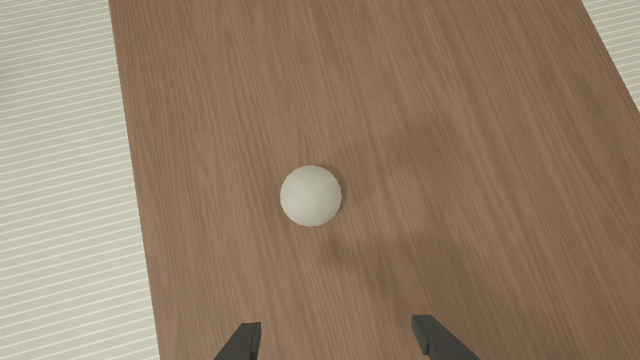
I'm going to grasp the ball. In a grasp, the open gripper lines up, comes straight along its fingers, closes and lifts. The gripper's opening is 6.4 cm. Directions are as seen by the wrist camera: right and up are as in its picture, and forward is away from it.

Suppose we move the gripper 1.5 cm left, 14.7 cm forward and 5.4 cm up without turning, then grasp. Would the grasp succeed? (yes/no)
yes

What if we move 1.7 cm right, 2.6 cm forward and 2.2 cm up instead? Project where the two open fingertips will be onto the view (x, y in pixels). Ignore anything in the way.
[303, 260] and [430, 255]

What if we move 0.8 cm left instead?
[241, 327] and [392, 320]

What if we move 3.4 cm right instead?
[341, 327] and [490, 320]

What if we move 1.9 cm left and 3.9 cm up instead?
[215, 234] and [366, 228]

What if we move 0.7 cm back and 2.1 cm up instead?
[258, 283] and [415, 276]

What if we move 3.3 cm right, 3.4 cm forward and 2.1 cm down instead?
[336, 338] and [456, 332]

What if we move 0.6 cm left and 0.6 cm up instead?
[246, 313] and [396, 306]
